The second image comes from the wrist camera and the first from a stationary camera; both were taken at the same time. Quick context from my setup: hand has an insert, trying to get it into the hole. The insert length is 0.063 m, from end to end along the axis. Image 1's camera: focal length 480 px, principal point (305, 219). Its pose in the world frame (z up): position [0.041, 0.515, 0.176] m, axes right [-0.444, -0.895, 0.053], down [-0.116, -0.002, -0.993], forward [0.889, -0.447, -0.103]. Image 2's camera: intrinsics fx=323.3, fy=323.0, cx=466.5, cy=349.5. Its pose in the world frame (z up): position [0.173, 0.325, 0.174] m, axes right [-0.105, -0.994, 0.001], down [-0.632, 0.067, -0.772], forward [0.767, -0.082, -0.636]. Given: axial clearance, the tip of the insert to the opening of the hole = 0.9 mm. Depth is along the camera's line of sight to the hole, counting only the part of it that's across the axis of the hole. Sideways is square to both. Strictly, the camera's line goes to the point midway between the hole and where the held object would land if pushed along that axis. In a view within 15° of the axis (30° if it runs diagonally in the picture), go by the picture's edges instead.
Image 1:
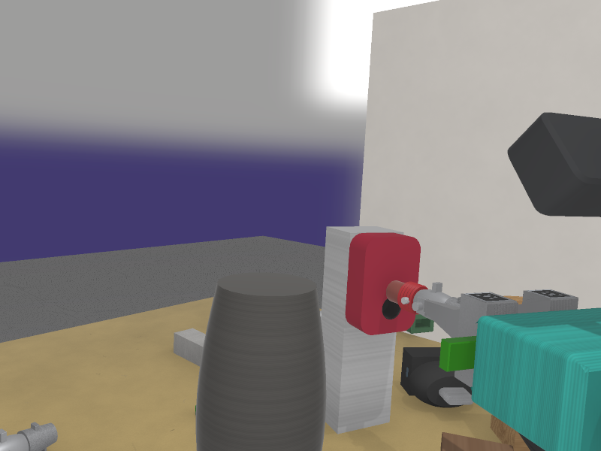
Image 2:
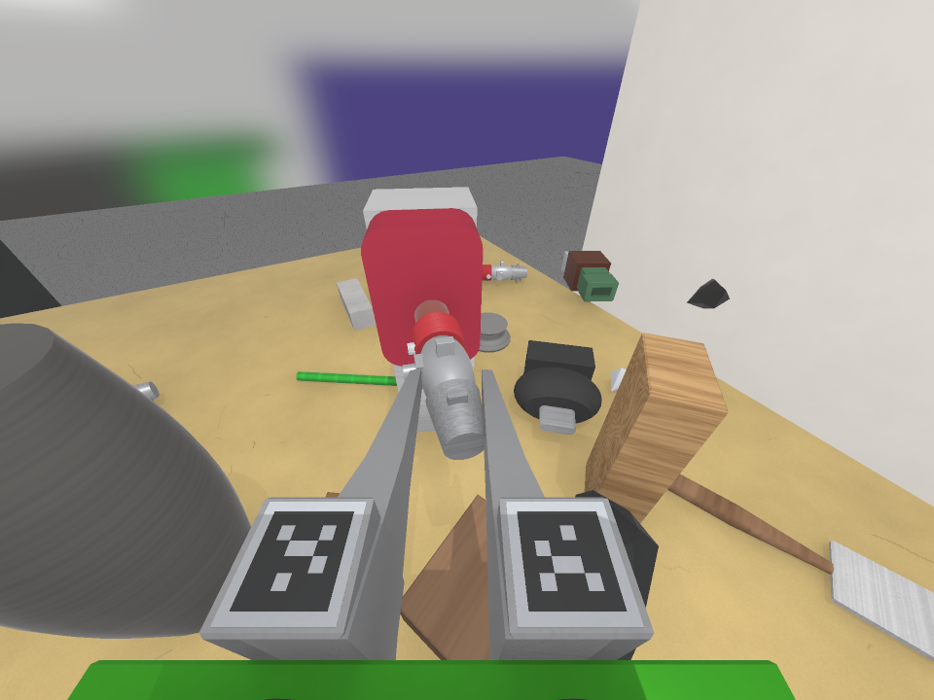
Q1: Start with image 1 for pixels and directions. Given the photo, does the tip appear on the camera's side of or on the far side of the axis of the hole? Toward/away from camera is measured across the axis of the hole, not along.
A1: Camera's side

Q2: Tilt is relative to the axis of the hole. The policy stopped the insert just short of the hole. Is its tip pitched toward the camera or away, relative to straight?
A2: Its tip is pitched toward the camera.

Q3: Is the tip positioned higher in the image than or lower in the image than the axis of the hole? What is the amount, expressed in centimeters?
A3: Higher, 1.06 cm

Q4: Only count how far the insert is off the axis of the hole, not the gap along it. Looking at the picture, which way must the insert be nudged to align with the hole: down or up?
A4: Down
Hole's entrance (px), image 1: (391, 307)
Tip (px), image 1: (393, 290)
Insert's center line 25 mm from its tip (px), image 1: (422, 301)
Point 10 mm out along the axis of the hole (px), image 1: (401, 312)
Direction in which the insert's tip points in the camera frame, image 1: [-0.55, -0.13, 0.83]
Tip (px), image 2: (431, 313)
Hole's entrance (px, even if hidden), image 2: (434, 335)
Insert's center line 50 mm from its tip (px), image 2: (455, 408)
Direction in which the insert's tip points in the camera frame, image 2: [-0.22, -0.63, 0.74]
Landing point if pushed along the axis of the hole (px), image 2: (431, 312)
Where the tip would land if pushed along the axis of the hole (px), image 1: (392, 290)

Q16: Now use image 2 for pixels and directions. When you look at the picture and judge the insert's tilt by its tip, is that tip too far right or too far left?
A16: The tip is too far left.

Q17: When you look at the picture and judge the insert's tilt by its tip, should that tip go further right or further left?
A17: The tip should go further right.
